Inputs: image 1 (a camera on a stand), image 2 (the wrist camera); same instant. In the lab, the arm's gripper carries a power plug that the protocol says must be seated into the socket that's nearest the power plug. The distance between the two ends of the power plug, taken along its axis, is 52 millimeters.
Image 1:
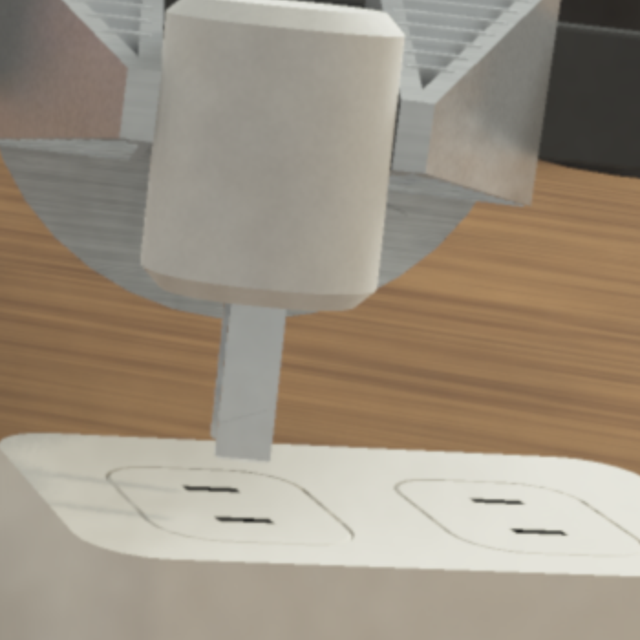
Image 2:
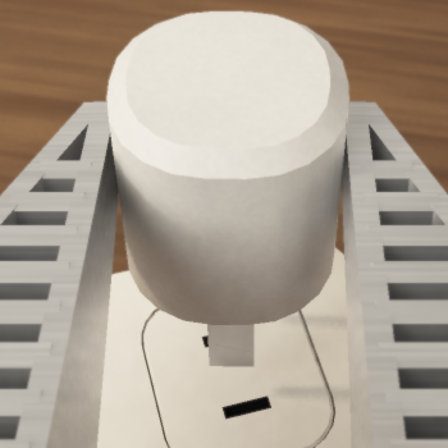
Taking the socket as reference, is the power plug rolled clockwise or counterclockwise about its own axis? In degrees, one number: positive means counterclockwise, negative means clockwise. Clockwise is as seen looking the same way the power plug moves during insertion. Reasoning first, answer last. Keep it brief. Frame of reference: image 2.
Across its bottom, its midline runs from (211, 324) to (254, 324)
Matched to the socket, that would run from (211, 329) to (253, 319)
So it's rolled about 16° clockwise
Answer: -16
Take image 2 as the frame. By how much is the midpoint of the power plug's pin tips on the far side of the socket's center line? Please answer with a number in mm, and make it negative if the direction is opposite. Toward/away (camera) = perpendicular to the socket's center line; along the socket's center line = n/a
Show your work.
Image 2: bottom at (232, 324), socket at (235, 371)
Image 1: bottom at (239, 450), socket at (227, 504)
Let g be the gap along the axis, d the offset away from image 2's camera, and s the offset to the right in image 2
s ≈ -0.1 mm
In image 2 it looks 6.7 mm out along the axis: 0.55 g + 0.84 d = 6.7
In image 1 it looks 6.4 mm out along the axis: 0.97 g - 0.25 d - 0.03 s = 6.4
Solving: g = 7.4 mm, d = 3.1 mm
Answer: 3.1
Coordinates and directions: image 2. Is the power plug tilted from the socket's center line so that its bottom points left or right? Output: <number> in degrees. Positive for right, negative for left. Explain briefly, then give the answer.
Bottom at (232, 324)
50 mm back along its center line: (228, 89)
If it were straight, that would be at (221, 70)
The difference has a component of 5.9 px right
At about 8.76 px/mm, that's 5.9 / 8.76 = 0.7 mm
Its top leans asin(0.7 / 50) = 1° that way, so its bottom points left
Answer: -1
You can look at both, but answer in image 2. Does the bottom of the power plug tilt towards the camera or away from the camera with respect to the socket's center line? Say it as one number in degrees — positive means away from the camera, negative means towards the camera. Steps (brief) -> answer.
Bottom at (232, 324)
50 mm back along its center line: (228, 89)
If it were straight, that would be at (221, 70)
The difference has a component of 18.6 px towards the camera
At about 5.95 px/mm, that's 18.6 / 5.95 = 3.1 mm
Its top leans asin(3.1 / 50) = 4° that way, so its bottom points away from the camera
Answer: 4
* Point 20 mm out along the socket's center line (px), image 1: (248, 339)
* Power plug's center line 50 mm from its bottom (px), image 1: (285, 22)
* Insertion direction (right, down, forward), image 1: [-0.11, 0.98, 0.17]
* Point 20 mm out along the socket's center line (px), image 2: (232, 289)
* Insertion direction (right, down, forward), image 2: [0.00, 0.70, 0.72]
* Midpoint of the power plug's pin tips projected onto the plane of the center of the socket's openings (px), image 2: (234, 353)
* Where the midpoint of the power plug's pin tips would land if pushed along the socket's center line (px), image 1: (231, 511)
